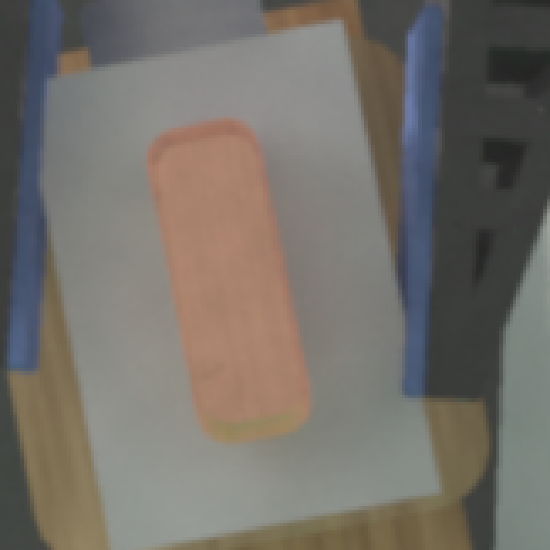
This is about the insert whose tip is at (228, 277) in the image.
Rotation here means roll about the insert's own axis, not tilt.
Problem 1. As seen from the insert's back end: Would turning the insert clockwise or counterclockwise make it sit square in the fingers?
counterclockwise
